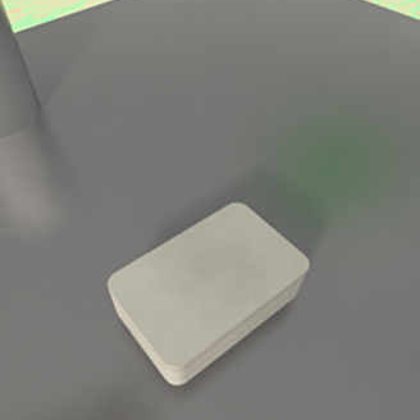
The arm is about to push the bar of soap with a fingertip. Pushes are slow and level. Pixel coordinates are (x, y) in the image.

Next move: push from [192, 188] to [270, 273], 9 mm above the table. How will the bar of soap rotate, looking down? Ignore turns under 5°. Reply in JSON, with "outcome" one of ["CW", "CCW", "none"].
{"outcome": "CW"}
